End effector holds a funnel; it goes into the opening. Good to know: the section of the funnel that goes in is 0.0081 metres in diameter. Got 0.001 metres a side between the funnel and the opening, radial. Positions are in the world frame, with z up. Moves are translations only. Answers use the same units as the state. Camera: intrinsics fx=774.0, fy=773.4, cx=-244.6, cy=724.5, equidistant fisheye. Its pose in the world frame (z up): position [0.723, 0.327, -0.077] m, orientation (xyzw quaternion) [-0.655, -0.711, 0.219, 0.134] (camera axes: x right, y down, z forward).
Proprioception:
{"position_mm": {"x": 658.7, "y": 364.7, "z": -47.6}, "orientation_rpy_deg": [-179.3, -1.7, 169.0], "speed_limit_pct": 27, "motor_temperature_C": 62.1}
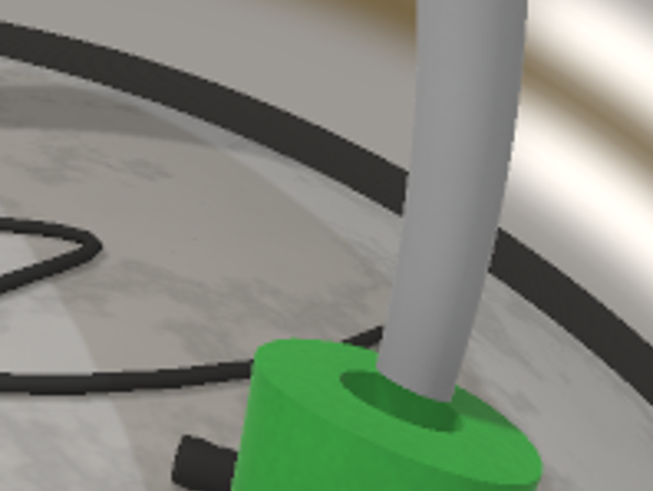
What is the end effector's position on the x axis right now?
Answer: 658.7
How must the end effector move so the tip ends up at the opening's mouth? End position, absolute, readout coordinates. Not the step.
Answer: {"x": 661.3, "y": 362.1, "z": -47.8}
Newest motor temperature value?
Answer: 62.1 C
